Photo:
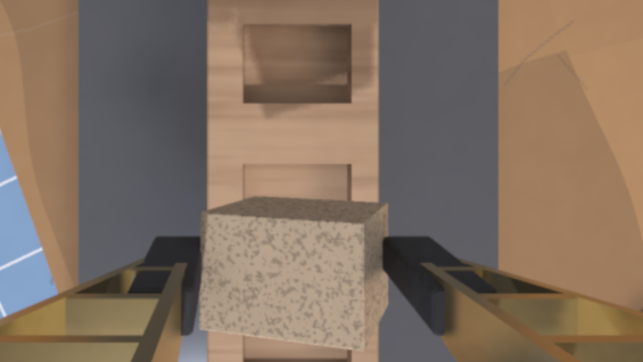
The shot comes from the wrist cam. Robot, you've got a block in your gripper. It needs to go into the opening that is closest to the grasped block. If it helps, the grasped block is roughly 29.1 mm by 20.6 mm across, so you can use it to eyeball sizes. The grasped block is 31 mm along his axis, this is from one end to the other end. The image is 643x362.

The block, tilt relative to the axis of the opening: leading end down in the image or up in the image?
down
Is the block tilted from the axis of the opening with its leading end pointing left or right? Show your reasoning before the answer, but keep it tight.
Leading end at (319, 247)
30 mm back along its center line: (279, 277)
If it were straight, that would be at (342, 293)
The difference has a component of 62.3 px left
At about 5.88 px/mm, that's 62.3 / 5.88 = 10.6 mm
Its rear end leans asin(10.6 / 30) = 21° that way, so its leading end points right
Answer: right
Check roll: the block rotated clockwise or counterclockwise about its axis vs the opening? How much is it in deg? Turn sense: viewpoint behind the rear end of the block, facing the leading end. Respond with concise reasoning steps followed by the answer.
Across its leading end, its midline runs from (319, 296) to (319, 199)
Matched to the opening, that would run from (319, 296) to (319, 199)
So it's rolled about 0°
Answer: 0°
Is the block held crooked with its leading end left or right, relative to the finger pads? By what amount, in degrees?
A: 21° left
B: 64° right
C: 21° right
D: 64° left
C
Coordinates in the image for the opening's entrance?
(297, 203)
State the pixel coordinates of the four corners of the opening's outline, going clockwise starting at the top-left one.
(242, 164), (351, 164), (351, 243), (242, 243)
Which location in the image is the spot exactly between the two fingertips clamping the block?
(292, 253)
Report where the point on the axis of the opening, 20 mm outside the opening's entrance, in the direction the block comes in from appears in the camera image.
(304, 218)
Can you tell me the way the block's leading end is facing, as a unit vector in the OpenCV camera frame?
[0.35, 0.07, 0.93]
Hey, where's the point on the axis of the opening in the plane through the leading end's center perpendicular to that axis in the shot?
(319, 246)
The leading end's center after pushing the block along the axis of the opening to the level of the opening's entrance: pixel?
(297, 204)
